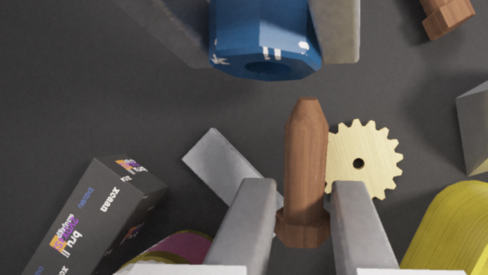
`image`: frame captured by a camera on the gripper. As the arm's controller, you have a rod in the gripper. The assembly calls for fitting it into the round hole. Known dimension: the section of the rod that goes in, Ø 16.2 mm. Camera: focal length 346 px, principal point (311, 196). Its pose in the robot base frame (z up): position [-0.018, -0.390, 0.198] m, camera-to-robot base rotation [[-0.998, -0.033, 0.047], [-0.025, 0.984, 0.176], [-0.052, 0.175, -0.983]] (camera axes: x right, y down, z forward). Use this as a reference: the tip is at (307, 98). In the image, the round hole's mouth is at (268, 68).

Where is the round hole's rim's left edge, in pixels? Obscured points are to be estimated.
(244, 67)
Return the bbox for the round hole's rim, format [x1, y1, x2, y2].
[244, 61, 291, 74]
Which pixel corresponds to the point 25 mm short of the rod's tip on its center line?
(305, 164)
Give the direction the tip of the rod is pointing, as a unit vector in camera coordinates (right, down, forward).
[0.05, -0.90, -0.44]
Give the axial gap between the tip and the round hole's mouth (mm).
11
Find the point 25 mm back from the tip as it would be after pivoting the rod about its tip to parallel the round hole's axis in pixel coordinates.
(305, 169)
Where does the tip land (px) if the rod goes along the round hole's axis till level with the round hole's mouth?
(308, 66)
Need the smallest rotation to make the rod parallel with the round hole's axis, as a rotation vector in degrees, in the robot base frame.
[21, 0, 2]
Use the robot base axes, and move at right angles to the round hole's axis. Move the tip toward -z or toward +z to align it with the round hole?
-z
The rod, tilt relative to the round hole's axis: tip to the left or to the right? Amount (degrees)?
0.4° left
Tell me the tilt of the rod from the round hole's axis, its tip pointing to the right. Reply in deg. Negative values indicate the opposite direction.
-0.4
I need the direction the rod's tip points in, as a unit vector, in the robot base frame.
[-0.04, -0.96, 0.28]
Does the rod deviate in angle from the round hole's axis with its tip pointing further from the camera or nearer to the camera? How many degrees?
21.3° nearer
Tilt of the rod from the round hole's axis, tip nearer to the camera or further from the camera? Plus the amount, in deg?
21.3° nearer
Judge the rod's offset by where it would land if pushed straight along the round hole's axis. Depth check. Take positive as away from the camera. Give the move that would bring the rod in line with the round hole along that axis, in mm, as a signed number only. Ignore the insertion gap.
+5
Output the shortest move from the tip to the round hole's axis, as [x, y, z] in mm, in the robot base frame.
[14.9, 0.3, -3.0]
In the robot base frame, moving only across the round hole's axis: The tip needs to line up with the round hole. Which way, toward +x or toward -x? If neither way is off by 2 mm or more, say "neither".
+x
